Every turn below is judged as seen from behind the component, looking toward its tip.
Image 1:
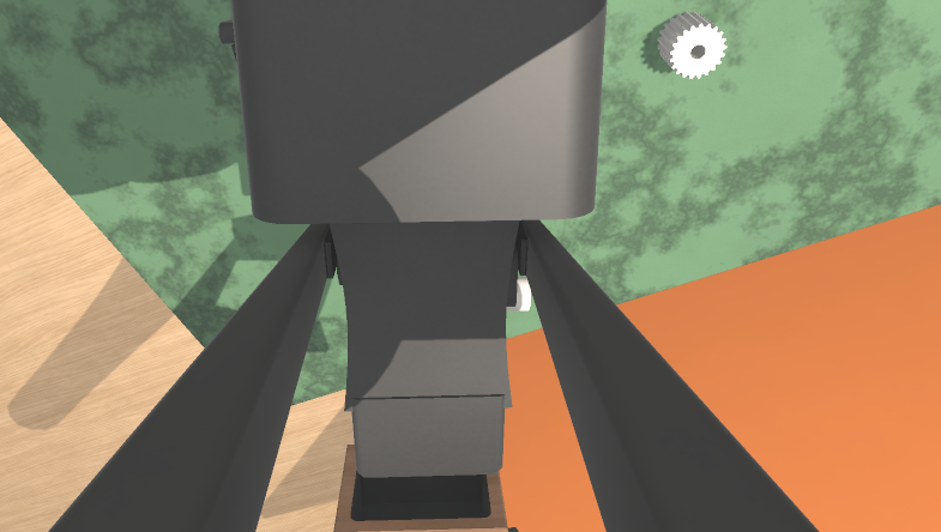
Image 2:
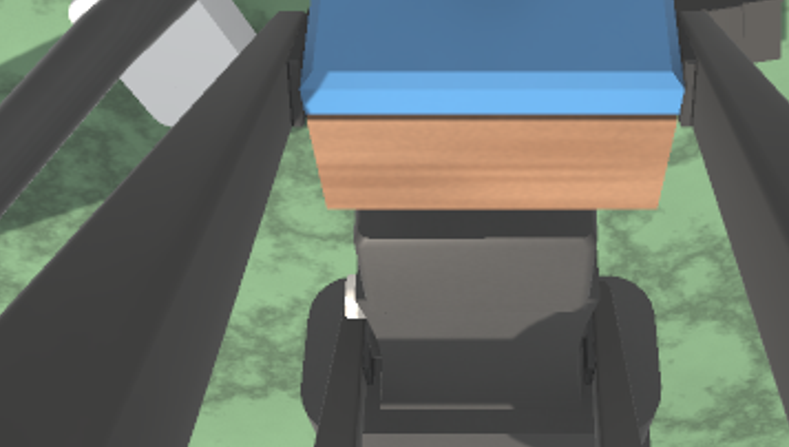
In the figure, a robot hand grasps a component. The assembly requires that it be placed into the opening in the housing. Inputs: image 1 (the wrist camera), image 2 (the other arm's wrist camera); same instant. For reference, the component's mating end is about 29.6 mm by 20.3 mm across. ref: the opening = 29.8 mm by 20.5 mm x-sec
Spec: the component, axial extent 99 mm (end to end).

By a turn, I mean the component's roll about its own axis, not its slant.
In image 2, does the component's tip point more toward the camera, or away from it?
Toward
